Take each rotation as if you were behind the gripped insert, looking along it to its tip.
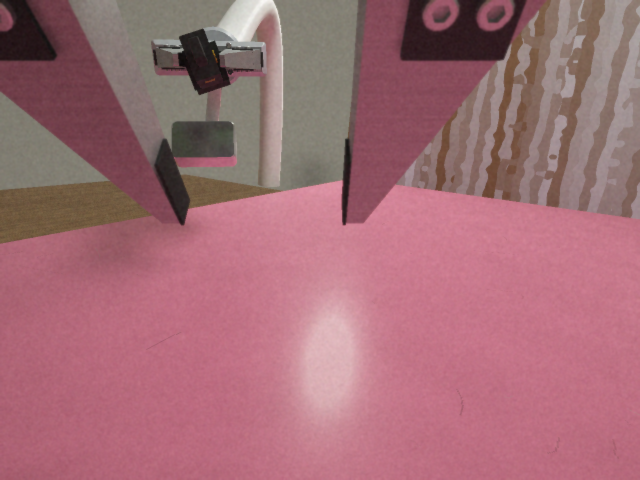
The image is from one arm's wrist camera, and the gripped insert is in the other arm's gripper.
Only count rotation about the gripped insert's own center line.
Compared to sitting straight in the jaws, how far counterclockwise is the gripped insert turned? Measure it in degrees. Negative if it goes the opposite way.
-19
